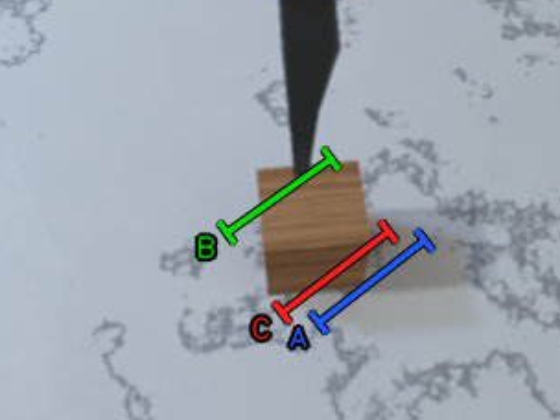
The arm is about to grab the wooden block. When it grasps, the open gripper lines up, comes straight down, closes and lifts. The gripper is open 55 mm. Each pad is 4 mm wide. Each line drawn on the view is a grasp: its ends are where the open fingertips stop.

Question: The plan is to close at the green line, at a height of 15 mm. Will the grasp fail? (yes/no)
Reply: yes
